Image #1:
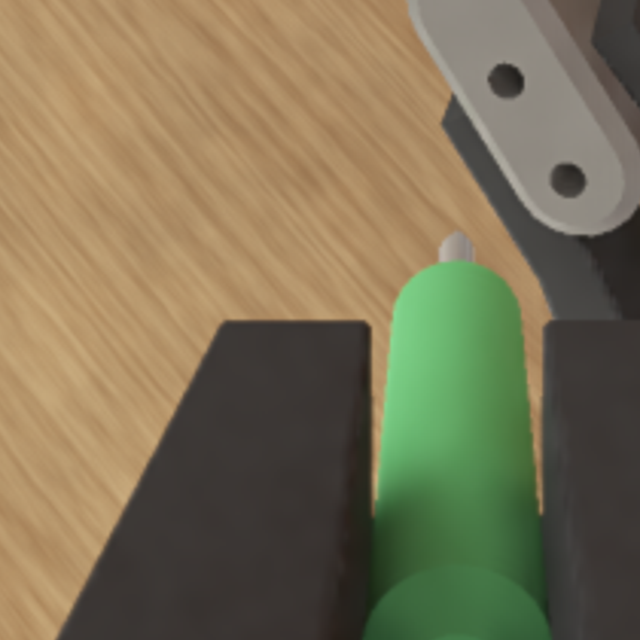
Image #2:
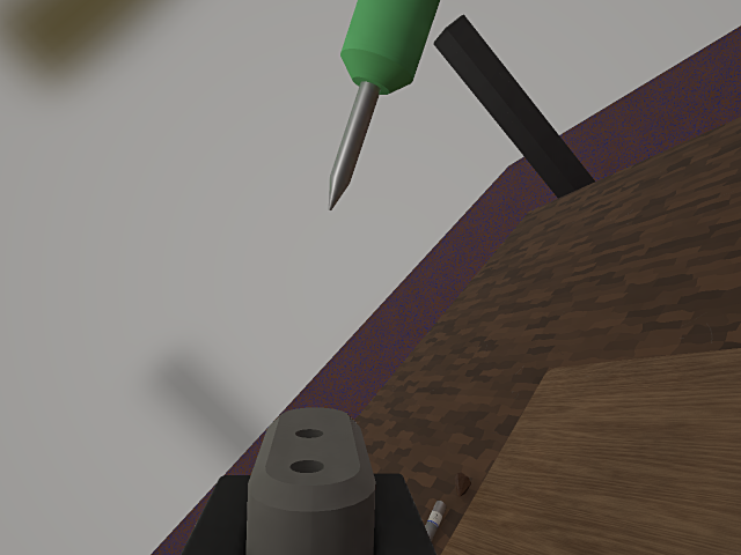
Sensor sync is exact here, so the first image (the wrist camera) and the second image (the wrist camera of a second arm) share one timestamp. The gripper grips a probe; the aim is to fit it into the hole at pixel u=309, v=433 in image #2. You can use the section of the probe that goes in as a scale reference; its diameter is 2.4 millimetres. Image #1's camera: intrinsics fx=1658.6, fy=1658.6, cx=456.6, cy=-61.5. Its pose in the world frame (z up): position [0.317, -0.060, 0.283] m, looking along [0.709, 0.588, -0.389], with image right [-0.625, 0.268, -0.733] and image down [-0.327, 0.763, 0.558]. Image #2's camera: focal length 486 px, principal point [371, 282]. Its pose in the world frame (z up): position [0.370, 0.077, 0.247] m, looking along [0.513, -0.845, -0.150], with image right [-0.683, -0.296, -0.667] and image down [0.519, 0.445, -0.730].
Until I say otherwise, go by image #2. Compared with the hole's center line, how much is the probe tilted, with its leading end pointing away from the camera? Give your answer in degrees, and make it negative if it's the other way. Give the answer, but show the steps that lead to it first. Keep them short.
If it were straight, the probe would be seen about 98° from end-on
It's seen about 91° from end-on
Its rear end leans 98 - 91 = 7° closer to the camera, so its leading end points farther from the camera
Final answer: 7

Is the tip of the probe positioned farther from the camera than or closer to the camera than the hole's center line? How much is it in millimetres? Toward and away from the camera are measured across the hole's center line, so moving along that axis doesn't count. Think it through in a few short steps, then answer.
Image #2: leading end at [329, 210], hole at [309, 433]
Image #1: leading end at [457, 232], hole at [506, 81]
Let g be the gap along the axis, d the offset away from image #2's camera, and s the offset to the right in image #2
s ≈ 1.6 mm
In image #2 it looks 23.8 mm out along the axis: 0.95 g + 0.3 d = 23.8
In image #1 it looks 4.8 mm across the axis (right is positive): -0.95 d + 0.3 s = 4.8
Solving: g = 26.5 mm, d = -4.5 mm
Final answer: closer, 4.5 mm

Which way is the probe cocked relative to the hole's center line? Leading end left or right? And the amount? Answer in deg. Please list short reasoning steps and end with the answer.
Leading end at [329, 210]
20 mm back along its center line: [388, 33]
If it were straight, that would be at [335, 31]
The difference has a component of 51.7 px right
At about 9.13 px/mm, that's 51.7 / 9.13 = 5.7 mm
Its rear end leans asin(5.7 / 20) = 17° that way, so its leading end points left
Final answer: left, 17°
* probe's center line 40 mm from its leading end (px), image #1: [457, 516]
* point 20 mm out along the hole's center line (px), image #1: [435, 159]
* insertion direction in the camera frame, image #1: [0.30, -0.23, 0.93]
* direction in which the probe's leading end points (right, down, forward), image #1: [0.00, -0.18, 0.98]
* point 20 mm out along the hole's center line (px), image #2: [314, 267]
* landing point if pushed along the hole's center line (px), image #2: [322, 446]
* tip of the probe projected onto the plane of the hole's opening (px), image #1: [547, 116]

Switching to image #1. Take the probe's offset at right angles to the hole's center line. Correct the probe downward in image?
No
